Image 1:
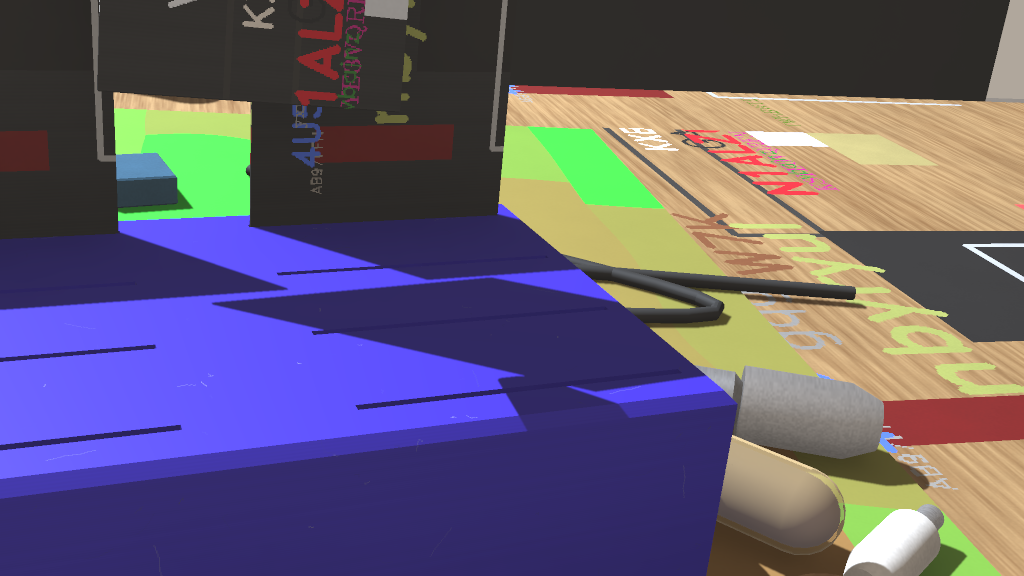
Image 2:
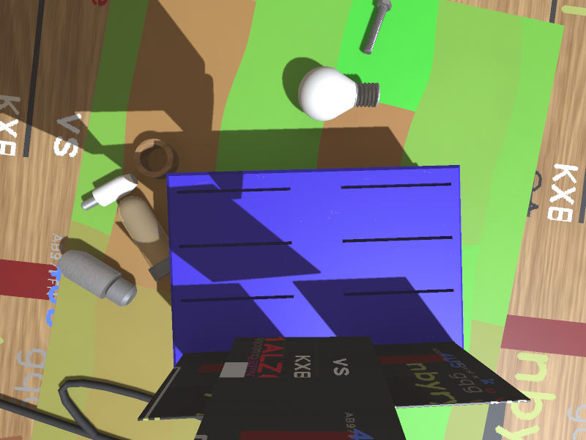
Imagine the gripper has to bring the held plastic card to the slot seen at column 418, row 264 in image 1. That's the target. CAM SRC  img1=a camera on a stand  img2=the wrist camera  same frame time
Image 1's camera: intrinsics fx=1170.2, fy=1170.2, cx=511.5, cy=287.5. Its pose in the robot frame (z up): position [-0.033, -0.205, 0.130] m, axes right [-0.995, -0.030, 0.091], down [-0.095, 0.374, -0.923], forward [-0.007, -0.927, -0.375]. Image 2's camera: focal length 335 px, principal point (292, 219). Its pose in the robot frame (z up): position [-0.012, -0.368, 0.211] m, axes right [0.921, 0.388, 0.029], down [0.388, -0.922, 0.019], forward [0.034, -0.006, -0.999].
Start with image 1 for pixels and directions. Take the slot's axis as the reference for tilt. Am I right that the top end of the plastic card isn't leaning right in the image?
No
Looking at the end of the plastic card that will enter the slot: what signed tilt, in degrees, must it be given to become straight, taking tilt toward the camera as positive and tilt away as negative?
-10°
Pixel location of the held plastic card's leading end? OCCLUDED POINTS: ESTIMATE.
(256, 102)
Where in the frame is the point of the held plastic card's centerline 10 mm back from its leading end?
(259, 45)
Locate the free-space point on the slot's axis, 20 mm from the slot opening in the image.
(425, 164)
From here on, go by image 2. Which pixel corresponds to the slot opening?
(237, 298)
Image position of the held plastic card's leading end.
(302, 337)
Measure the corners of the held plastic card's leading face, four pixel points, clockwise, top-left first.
(238, 337), (366, 336), (366, 338), (239, 339)
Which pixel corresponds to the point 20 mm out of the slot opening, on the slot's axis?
(231, 310)
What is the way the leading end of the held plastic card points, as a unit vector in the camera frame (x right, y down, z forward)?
[0.04, -0.18, 0.98]
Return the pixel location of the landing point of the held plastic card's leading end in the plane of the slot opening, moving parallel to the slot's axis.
(298, 315)
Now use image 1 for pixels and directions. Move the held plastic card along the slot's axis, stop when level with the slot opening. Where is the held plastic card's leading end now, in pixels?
(254, 256)
